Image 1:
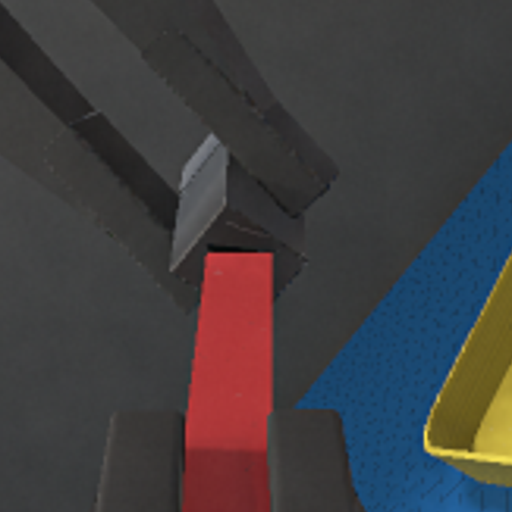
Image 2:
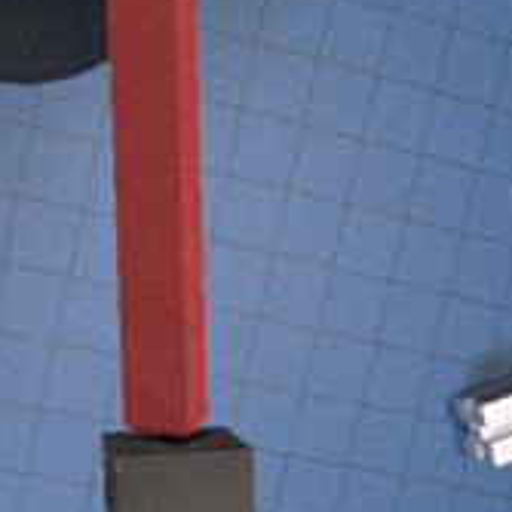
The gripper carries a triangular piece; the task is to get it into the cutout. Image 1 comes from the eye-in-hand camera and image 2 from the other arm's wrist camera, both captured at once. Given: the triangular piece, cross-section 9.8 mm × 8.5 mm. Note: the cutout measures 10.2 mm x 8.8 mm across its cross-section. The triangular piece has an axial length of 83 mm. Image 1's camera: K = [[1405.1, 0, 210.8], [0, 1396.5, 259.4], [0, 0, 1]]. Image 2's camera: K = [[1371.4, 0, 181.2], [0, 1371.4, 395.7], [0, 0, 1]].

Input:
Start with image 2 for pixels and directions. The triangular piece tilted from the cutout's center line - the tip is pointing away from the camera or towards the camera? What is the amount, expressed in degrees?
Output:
Away, 1 degree
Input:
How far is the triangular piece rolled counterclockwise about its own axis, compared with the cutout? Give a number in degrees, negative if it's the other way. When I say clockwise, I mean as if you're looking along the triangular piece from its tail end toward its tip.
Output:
8
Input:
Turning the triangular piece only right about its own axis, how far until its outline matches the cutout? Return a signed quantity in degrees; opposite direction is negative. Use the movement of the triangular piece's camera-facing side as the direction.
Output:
-8
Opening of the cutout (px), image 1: (238, 266)
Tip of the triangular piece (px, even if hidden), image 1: (239, 268)
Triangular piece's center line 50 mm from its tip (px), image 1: (230, 419)
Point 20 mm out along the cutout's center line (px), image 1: (238, 319)
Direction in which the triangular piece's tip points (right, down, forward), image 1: [0.04, -0.36, 0.93]
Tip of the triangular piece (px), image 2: (173, 430)
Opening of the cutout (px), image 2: (174, 438)
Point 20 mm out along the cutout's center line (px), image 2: (167, 252)
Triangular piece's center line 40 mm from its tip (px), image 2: (161, 52)
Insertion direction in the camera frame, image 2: [0.03, 0.99, 0.11]
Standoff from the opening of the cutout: 0.8 mm
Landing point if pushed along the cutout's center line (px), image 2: (173, 438)
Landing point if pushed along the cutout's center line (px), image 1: (239, 266)
